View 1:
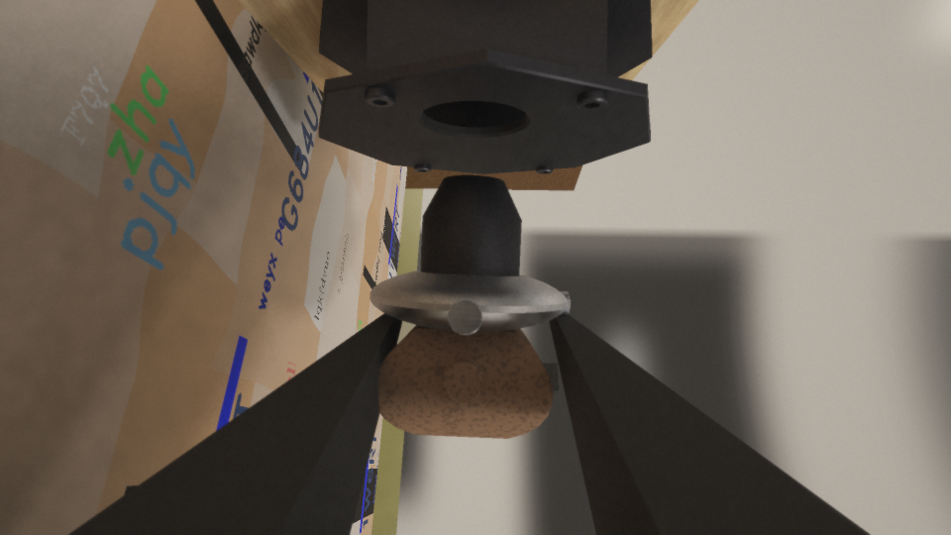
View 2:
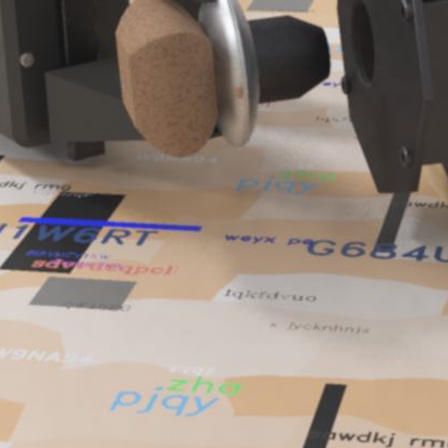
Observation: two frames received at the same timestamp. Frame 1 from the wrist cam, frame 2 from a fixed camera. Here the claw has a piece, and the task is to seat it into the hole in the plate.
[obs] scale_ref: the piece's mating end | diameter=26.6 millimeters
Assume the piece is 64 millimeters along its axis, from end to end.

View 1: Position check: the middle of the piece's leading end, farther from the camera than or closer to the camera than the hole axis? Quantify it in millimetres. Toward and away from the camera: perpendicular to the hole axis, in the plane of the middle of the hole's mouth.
5 mm farther

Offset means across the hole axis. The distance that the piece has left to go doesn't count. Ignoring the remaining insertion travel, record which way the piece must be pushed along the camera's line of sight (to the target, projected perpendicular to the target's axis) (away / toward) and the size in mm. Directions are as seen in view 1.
Toward, 5 mm

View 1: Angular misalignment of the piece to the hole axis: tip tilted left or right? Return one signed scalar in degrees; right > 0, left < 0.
2

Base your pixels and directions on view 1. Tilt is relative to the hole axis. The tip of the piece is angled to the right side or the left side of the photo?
It is angled to the right side.

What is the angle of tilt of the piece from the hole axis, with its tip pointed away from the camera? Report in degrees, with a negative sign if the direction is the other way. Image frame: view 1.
0
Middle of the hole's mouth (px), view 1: (474, 121)
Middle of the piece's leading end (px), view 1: (473, 181)
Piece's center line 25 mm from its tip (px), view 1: (470, 274)
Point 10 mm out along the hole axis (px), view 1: (473, 161)
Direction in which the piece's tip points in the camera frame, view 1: [0.04, -1.00, -0.02]
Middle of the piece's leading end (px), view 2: (324, 52)
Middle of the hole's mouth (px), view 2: (362, 43)
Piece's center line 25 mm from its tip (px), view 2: (247, 63)
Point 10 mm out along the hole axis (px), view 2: (332, 46)
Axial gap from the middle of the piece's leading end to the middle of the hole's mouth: 14 mm
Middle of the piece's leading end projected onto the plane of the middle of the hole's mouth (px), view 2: (366, 48)
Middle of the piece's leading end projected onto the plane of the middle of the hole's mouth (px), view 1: (474, 128)

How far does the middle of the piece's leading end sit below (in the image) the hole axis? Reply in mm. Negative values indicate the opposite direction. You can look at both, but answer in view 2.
2
